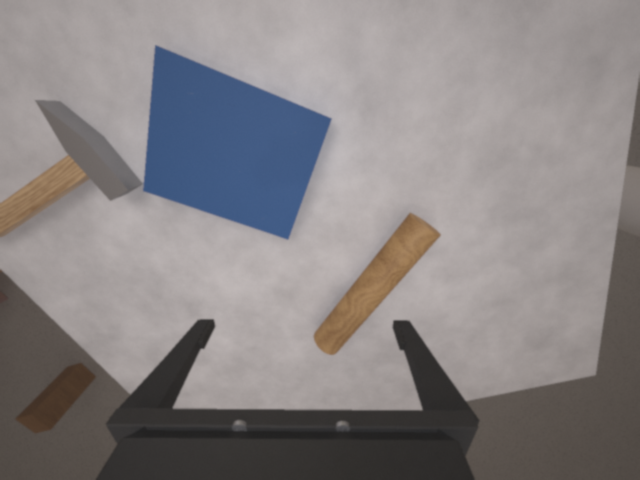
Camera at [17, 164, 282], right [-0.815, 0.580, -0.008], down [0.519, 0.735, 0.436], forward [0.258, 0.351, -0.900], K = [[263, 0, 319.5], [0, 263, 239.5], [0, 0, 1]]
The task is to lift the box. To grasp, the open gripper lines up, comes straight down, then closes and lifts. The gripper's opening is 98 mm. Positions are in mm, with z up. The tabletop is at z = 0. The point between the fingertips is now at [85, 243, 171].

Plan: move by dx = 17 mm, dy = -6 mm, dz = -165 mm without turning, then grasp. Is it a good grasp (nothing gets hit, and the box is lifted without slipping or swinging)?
No.
